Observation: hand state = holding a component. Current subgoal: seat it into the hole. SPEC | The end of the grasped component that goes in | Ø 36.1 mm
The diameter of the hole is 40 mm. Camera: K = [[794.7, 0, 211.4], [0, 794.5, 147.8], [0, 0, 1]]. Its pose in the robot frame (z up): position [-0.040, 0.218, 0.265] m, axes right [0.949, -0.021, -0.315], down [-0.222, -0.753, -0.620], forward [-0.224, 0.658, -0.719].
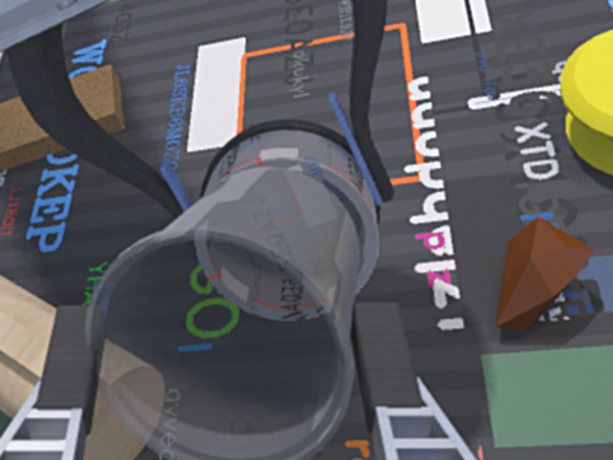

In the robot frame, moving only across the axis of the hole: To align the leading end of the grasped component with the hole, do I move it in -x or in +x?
-x
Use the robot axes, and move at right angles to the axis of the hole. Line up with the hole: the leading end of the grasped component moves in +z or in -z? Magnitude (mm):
-z, 11.5 mm
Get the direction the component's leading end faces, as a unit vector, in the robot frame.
[0.13, 0.81, -0.58]
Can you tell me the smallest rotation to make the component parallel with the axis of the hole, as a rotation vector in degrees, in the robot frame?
[7, 4, 7]
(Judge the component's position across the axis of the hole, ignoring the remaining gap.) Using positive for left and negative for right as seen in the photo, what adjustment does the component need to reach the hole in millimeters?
-2.4 mm
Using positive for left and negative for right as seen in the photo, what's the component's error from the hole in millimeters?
+2.4 mm
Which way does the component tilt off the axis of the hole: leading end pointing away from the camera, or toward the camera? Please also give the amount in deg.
away, 4°
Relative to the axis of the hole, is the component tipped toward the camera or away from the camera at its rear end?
toward
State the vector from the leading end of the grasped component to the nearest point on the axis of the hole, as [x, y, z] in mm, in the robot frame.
[-2.4, -6.2, -11.5]
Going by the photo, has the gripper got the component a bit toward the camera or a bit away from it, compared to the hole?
A bit toward the camera, 13.0 mm.
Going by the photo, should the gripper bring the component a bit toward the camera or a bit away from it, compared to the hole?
A bit away from the camera, 13.0 mm.
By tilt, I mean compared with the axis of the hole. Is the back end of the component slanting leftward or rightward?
It slants leftward.
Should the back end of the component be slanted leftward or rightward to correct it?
It should be slanted rightward.
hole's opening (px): (285, 243)
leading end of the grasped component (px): (274, 247)
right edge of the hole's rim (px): (365, 253)
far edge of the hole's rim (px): (277, 311)
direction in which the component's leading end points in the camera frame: [0.29, -0.28, 0.91]
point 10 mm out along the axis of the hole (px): (283, 263)
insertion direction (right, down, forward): [0.13, -0.36, 0.92]
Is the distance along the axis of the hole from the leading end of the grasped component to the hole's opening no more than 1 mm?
no
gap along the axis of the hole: 26.6 mm
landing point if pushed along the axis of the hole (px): (280, 195)
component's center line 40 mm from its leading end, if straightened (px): (260, 363)
